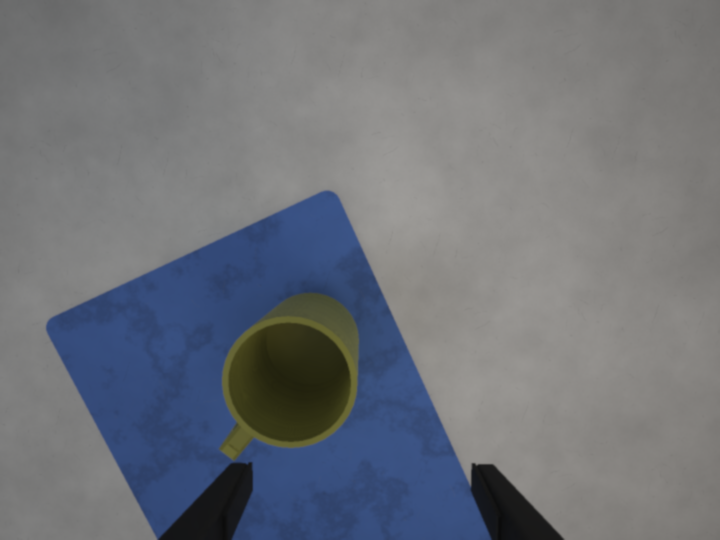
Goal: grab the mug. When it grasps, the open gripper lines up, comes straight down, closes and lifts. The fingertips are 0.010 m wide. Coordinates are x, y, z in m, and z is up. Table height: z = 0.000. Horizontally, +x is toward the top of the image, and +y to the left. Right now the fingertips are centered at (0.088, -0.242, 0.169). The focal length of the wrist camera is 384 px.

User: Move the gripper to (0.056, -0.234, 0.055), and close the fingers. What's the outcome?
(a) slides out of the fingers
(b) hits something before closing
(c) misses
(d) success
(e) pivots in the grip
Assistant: b
